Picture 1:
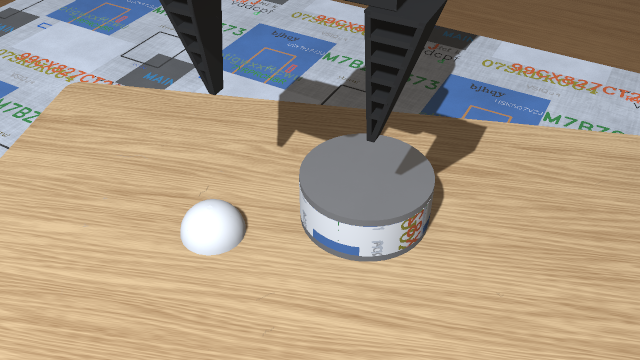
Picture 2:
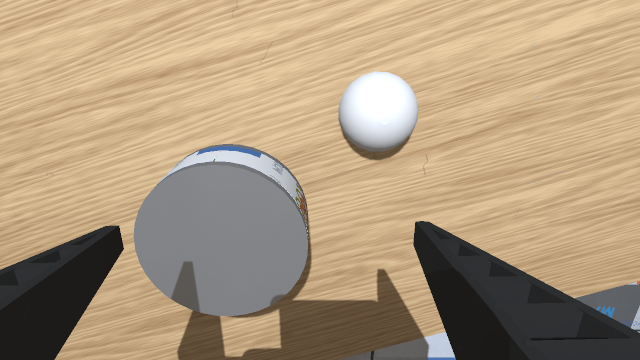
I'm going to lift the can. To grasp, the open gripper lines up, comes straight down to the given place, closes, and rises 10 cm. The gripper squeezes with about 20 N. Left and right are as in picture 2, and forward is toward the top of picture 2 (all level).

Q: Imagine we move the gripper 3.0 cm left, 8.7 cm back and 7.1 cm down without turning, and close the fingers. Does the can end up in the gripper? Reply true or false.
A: false

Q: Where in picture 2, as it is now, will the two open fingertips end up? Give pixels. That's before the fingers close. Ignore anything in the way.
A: [151, 311] and [317, 307]

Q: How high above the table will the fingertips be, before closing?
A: 2.3 cm

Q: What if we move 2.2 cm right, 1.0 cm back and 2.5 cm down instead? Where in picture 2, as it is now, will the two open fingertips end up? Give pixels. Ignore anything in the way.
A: [212, 228] and [451, 225]

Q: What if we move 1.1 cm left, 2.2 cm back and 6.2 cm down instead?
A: [162, 214] and [354, 211]
